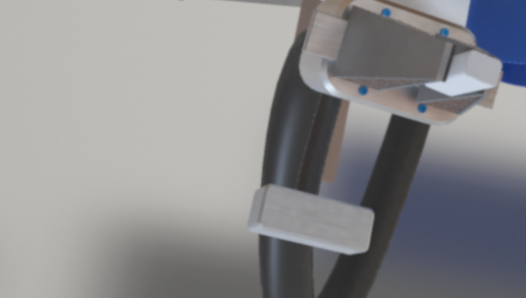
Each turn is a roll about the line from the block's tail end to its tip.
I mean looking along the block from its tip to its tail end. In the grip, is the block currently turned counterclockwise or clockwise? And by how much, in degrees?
Clockwise, 5 degrees
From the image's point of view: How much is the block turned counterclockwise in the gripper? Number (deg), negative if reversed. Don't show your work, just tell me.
-5
